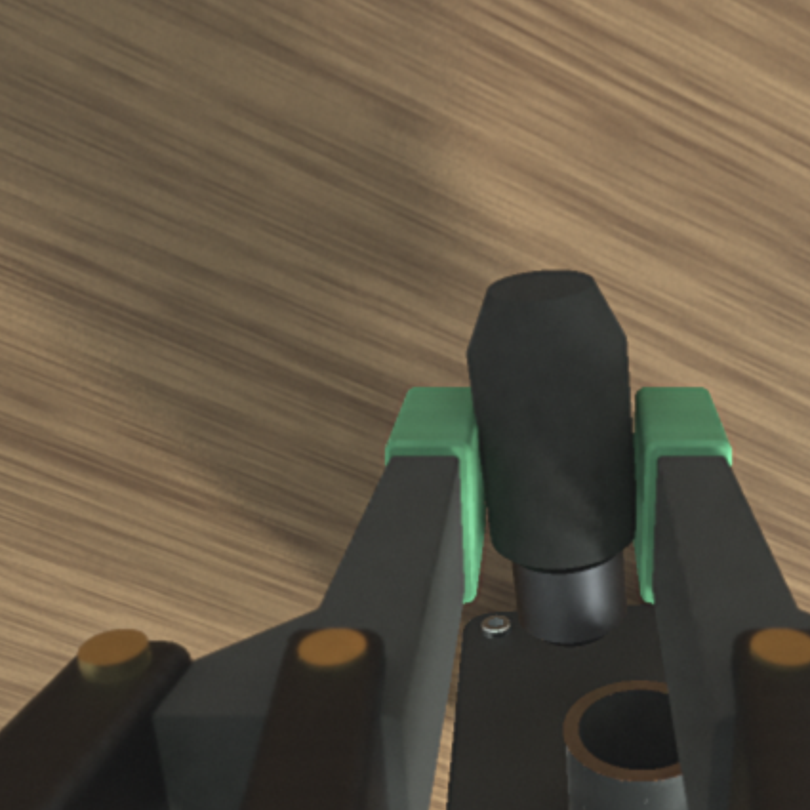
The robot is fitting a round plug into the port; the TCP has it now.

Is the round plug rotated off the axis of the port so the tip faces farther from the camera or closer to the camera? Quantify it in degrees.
farther, 1°
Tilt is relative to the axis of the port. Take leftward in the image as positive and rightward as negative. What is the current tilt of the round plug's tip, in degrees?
-3°
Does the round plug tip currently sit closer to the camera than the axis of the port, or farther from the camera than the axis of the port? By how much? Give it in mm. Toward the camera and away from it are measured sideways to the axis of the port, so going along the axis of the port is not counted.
farther, 15.8 mm
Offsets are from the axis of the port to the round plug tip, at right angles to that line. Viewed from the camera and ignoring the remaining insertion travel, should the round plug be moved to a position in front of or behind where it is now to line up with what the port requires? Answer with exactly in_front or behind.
in_front
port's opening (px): [640, 727]
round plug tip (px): [573, 624]
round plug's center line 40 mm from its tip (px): [544, 327]
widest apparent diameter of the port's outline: 126 px
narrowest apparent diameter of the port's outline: 81 px
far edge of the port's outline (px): [637, 689]
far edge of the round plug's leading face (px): [574, 603]
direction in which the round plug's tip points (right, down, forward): [0.09, 0.90, 0.43]
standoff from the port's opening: 4.1 mm
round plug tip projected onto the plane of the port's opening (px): [575, 650]
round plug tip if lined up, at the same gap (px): [640, 699]
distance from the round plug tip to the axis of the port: 17.6 mm
